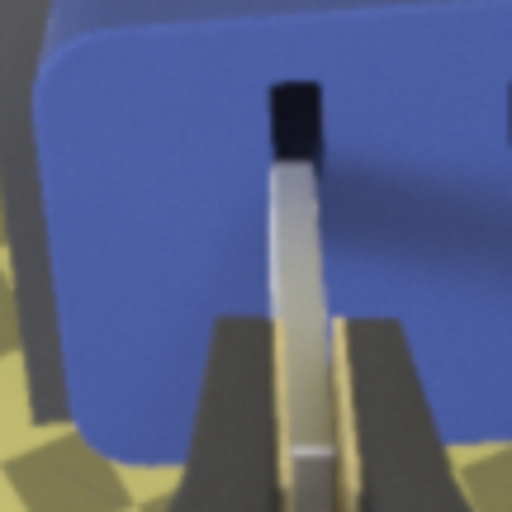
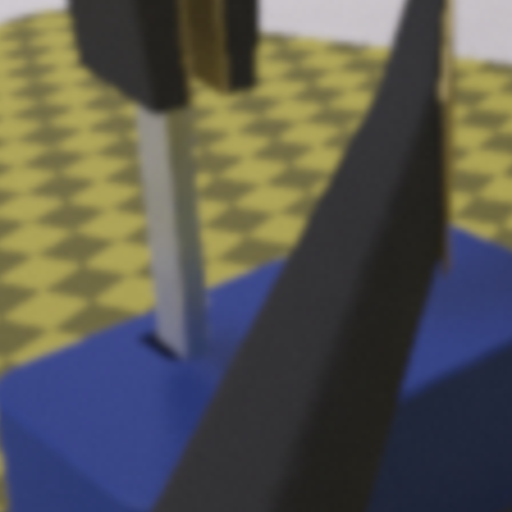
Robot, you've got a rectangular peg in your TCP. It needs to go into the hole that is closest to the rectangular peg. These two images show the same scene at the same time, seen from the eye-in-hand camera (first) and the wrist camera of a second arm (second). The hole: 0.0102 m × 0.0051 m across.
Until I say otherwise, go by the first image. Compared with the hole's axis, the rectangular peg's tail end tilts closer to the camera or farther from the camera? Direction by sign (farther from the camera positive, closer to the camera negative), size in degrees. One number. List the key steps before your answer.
Leading end at (291, 205)
50 mm back along its center line: (308, 472)
If it were straight, that would be at (308, 450)
The difference has a component of 21.7 px farther from the camera
At about 11.66 px/mm, that's 21.7 / 11.66 = 1.9 mm
Its tail end leans asin(1.9 / 50) = 2° that way, so its leading end points closer to the camera
So: 2
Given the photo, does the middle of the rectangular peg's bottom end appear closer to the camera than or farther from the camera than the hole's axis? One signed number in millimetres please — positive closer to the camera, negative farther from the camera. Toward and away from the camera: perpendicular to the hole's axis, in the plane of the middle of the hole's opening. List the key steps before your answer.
The first image: leading end at (291, 205), hole at (297, 132)
The second image: leading end at (185, 345), hole at (169, 344)
Let g be the gap along the axis, d the offset away from the first image's camera, and s the offset to the right in the first image
s ≈ -1.2 mm
In the first image it looks 6.7 mm out along the axis: 0.34 g + 0.94 d + 0.01 s = 6.7
In the second image it looks -0.5 mm out along the axis: 0.88 g - 0.41 d + 0.24 s = -0.5
Solving: g = 2.6 mm, d = 6.2 mm
So: -6.2
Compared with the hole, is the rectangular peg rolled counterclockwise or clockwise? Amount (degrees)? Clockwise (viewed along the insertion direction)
6 degrees clockwise
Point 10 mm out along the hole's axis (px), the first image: (301, 170)
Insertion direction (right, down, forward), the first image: [0.00, -0.47, 0.88]
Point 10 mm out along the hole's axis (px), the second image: (162, 281)
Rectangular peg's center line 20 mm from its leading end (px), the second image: (172, 216)
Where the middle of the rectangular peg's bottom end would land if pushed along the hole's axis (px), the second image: (186, 362)
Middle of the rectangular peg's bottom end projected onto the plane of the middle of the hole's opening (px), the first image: (290, 194)
